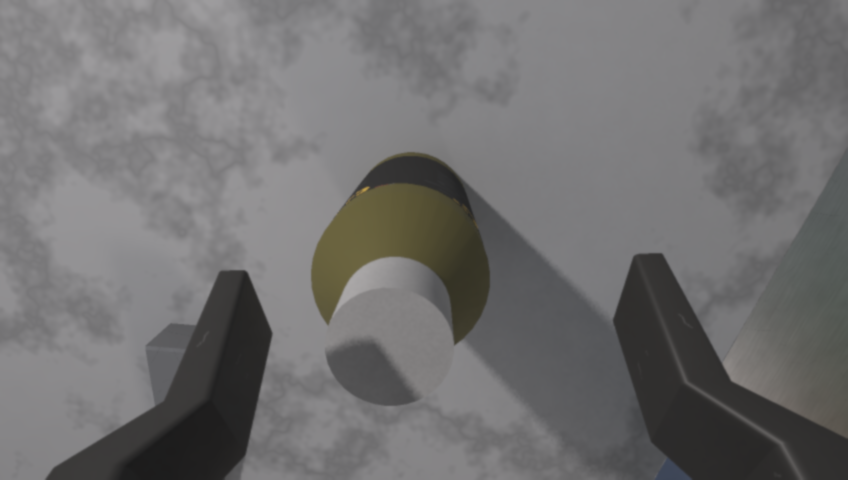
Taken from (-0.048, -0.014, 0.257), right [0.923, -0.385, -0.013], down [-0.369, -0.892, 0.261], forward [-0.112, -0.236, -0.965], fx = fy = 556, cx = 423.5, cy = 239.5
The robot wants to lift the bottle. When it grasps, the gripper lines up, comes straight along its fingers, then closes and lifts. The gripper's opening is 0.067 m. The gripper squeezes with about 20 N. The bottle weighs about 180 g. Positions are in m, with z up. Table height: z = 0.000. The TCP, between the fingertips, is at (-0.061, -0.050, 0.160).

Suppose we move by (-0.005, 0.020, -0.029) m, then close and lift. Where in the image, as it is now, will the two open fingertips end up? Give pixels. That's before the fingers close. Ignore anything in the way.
(239, 188) and (531, 176)

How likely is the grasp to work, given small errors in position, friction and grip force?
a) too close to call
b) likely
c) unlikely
c
